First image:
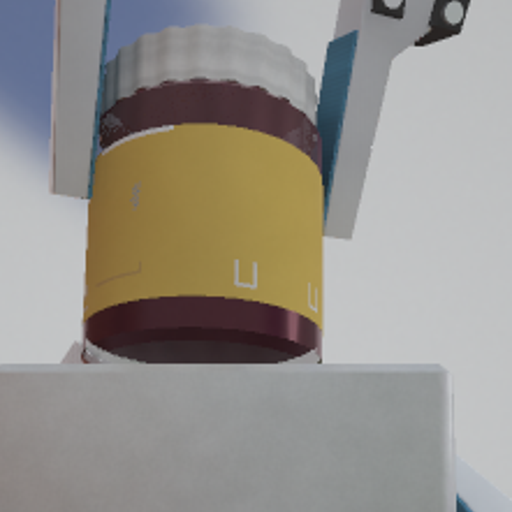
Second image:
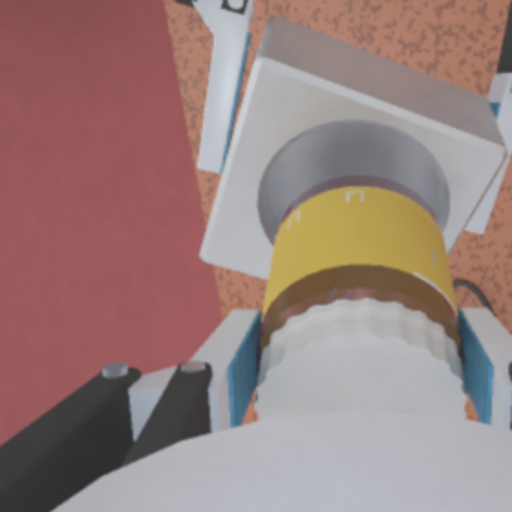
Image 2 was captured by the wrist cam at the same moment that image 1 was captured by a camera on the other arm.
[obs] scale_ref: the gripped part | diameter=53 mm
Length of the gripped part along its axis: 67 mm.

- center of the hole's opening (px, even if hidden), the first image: [218, 407]
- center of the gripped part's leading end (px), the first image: [201, 373]
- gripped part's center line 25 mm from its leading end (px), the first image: [204, 266]
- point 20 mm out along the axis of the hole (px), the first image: [220, 317]
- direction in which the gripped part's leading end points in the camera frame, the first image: [-0.02, 0.99, -0.16]
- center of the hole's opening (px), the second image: [353, 209]
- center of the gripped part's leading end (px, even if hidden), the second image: [359, 245]
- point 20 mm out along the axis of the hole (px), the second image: [353, 246]
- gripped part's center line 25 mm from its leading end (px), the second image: [360, 297]
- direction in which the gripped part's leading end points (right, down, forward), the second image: [-0.01, -0.65, 0.76]
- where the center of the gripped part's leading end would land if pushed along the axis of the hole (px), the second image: [359, 229]
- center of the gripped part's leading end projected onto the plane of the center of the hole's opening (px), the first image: [200, 414]
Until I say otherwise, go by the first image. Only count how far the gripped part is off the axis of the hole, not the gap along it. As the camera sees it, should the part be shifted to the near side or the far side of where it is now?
the near side
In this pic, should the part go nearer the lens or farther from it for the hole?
Nearer
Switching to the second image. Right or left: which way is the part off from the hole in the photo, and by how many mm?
Right, 1.8 mm
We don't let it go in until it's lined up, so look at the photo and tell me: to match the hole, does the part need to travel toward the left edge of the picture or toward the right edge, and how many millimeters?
Toward the left edge, 1.8 mm
